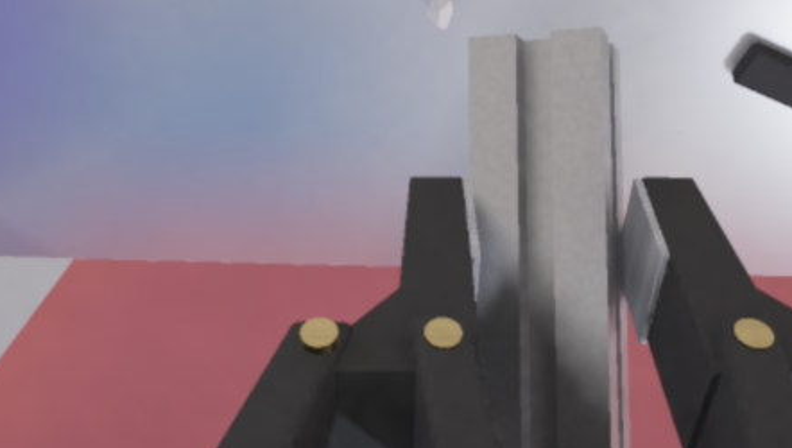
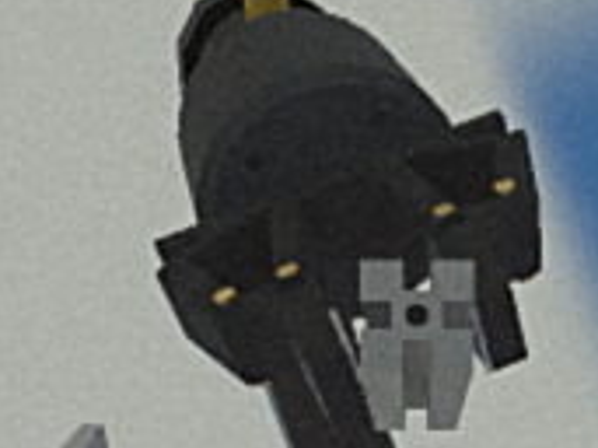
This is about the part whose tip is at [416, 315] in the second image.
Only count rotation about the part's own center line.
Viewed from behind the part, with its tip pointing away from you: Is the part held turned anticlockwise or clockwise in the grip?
Anticlockwise
